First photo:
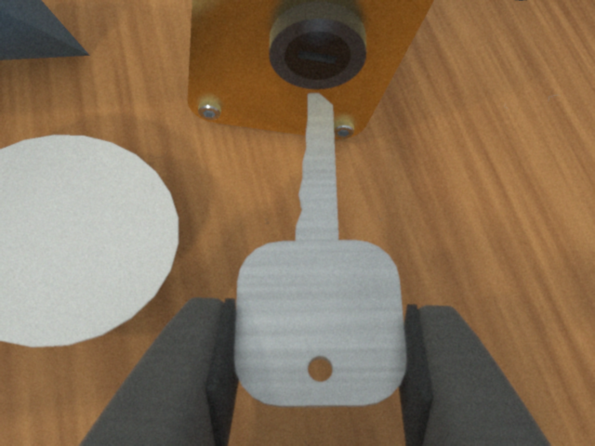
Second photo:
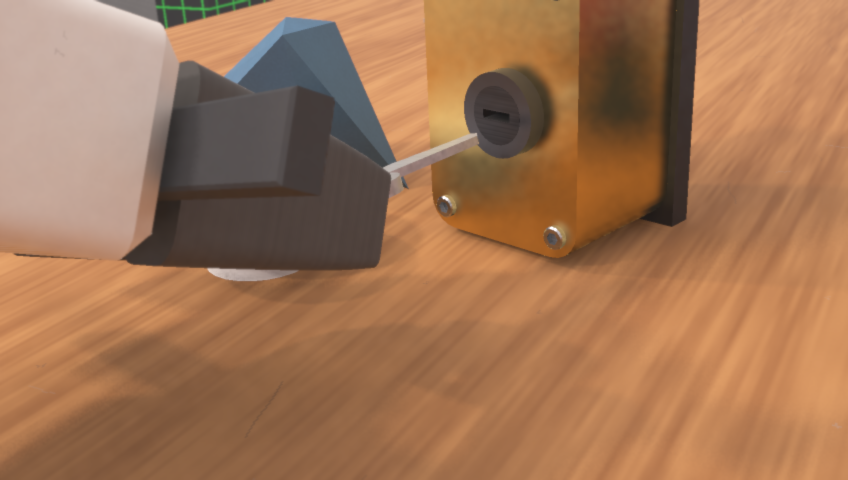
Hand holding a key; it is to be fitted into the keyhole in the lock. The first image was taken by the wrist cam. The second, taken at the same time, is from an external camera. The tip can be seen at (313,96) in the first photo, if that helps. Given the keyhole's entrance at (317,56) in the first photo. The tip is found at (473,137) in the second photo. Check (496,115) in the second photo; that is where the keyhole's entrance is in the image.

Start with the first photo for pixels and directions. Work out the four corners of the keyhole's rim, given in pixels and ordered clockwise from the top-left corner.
(299,50), (337,56), (334,63), (297,57)

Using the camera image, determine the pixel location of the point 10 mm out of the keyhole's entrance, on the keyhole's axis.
(317,95)

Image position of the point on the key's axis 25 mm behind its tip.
(316,207)

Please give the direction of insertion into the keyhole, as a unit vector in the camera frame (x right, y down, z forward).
[0.02, -0.89, 0.46]

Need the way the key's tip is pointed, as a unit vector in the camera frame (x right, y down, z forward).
[0.00, -0.91, 0.42]

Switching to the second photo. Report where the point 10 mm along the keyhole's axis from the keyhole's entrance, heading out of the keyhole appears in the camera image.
(466,125)

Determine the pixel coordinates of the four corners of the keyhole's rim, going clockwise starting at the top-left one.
(483,108), (509,113), (509,123), (483,117)

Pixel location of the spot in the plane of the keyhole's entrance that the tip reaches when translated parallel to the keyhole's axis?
(496,129)

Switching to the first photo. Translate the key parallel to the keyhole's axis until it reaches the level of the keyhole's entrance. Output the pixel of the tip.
(313,67)

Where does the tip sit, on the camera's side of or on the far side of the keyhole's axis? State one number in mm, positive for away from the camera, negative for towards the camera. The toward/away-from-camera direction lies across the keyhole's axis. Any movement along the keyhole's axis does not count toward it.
3.1

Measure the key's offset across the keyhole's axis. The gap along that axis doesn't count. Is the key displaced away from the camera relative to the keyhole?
Yes

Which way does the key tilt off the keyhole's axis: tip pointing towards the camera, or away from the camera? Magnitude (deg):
2 degrees towards

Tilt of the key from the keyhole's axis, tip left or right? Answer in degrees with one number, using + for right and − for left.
-1

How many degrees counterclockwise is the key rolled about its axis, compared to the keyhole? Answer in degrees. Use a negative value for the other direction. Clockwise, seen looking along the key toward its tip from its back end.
14

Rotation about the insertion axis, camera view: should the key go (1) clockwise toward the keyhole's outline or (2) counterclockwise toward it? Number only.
1
